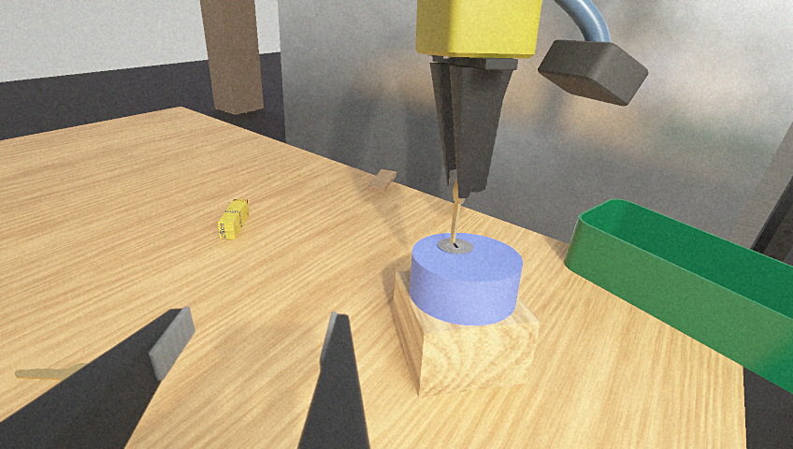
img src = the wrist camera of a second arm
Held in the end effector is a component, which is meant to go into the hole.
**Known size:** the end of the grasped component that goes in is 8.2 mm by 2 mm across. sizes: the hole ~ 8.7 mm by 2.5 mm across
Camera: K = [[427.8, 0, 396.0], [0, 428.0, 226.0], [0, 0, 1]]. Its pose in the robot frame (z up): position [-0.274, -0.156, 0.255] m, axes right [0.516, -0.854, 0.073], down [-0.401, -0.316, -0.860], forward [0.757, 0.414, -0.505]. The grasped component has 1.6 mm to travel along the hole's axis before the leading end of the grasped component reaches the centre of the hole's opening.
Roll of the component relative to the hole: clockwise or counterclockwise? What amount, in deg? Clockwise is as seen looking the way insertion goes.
Can't tell exactly from this view: somewhere between 14 degrees clockwise and 30 degrees counterclockwise. I'd look again from closer, or from another side.
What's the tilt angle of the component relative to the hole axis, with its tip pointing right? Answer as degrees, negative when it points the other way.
-3
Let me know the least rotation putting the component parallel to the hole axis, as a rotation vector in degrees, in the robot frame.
[-2, -3, 0]
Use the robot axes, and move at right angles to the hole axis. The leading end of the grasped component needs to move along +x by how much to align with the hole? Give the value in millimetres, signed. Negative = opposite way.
1
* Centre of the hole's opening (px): (455, 245)
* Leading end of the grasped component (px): (451, 243)
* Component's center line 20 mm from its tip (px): (455, 219)
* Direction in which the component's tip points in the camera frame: [-0.09, 0.93, 0.36]
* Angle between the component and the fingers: 4 degrees
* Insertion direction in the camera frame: [-0.04, 0.92, 0.38]
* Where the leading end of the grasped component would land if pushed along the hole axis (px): (451, 244)
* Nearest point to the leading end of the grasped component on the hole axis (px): (455, 243)
